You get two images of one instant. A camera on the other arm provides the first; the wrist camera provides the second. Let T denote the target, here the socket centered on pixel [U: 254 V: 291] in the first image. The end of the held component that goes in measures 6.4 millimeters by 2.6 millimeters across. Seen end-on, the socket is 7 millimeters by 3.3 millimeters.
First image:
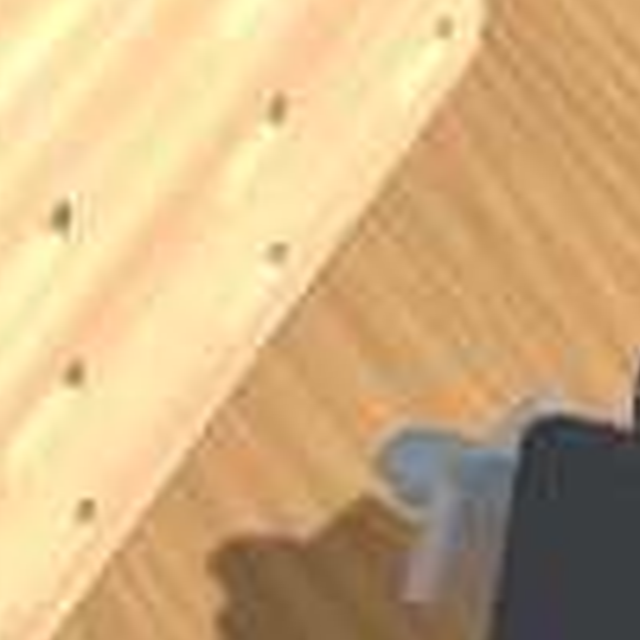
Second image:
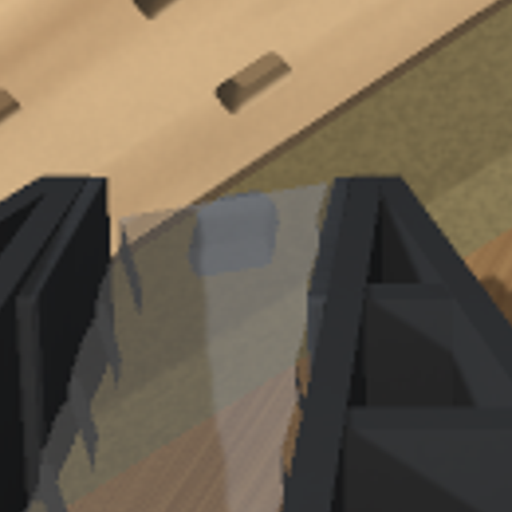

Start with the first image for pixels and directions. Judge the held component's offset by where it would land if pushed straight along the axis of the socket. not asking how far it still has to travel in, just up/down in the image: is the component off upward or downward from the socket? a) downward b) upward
a
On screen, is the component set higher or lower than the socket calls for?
lower
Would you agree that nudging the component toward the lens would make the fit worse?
No
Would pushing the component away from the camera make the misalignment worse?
Yes
